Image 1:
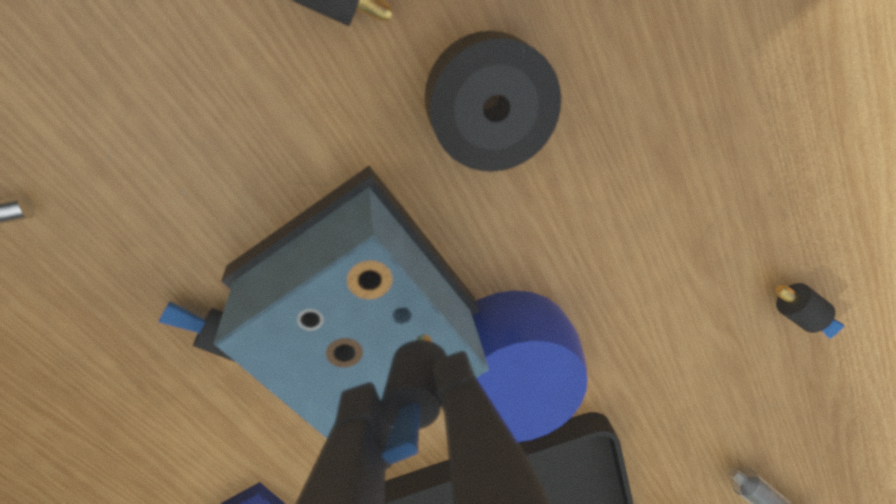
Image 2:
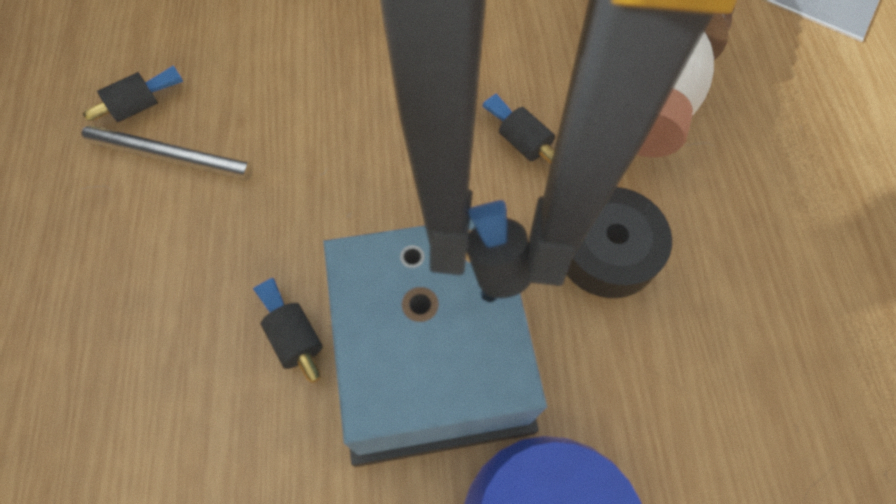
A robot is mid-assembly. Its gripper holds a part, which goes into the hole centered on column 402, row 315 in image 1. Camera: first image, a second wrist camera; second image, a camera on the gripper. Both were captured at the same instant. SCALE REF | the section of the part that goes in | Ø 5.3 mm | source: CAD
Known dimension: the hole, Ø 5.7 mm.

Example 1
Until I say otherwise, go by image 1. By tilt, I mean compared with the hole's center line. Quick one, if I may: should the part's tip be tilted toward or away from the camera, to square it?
Toward
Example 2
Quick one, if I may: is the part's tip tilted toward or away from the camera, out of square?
Away
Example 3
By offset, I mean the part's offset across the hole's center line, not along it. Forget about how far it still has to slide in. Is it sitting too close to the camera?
No
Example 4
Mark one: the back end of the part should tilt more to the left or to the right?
right
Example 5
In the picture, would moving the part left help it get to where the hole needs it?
Yes
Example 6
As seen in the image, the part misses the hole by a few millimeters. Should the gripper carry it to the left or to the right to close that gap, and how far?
To the left, 5 mm
